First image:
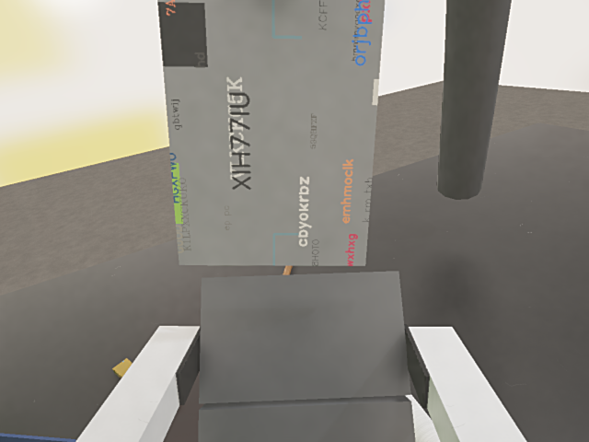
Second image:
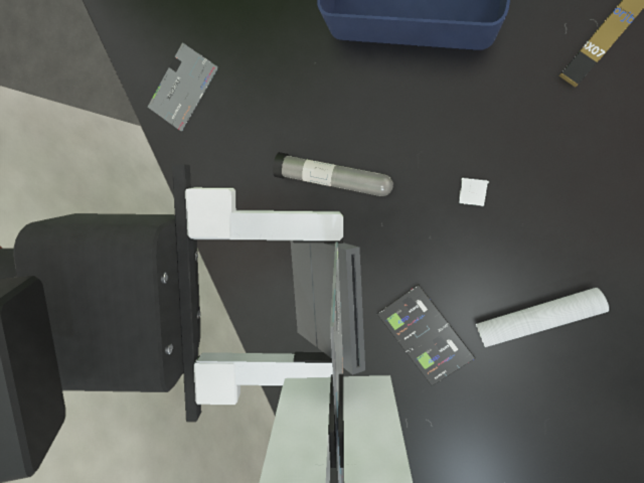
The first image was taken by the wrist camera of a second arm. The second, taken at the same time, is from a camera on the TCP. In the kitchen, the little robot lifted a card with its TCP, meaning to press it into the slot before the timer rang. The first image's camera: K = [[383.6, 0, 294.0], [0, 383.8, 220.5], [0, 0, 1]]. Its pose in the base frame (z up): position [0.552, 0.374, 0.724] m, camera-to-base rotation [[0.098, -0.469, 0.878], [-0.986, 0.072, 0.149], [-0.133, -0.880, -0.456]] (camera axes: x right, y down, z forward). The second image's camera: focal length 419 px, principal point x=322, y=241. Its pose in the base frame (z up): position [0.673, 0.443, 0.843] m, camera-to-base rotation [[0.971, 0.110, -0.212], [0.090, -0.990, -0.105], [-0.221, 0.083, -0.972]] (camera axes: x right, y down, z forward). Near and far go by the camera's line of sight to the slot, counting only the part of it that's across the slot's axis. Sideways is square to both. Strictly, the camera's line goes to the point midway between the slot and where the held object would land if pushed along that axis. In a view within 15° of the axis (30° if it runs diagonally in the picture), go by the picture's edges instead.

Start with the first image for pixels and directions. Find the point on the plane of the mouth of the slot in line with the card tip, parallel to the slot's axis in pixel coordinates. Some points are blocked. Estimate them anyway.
x=273, y=273
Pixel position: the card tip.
x=272, y=265
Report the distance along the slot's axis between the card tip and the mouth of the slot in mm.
2 mm
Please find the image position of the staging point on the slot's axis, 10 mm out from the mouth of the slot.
x=299, y=244
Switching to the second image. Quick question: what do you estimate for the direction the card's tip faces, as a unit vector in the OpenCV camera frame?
[0.05, -0.23, 0.97]
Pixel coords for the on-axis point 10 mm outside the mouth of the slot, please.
x=368, y=318
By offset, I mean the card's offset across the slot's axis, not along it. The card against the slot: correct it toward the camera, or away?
away
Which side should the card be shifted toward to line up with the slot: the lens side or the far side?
the far side
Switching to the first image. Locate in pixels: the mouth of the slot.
x=300, y=275
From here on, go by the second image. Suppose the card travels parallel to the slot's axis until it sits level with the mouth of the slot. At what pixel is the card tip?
x=336, y=299
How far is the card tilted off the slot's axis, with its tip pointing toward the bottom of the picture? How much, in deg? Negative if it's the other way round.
-19
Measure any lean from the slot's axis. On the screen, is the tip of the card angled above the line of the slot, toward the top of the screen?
Yes
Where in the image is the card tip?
x=339, y=301
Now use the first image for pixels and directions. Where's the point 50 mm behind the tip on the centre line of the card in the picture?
x=272, y=83
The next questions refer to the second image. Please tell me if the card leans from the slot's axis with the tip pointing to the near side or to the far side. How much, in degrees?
Far side, 25°
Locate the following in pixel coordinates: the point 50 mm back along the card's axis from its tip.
x=338, y=356
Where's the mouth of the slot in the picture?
x=355, y=312
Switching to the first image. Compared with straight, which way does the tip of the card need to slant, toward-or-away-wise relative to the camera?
Toward the camera
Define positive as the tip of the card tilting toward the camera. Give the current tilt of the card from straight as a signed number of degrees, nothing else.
-31
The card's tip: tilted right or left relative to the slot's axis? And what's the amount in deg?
Left, 2°
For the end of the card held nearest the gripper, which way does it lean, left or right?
right
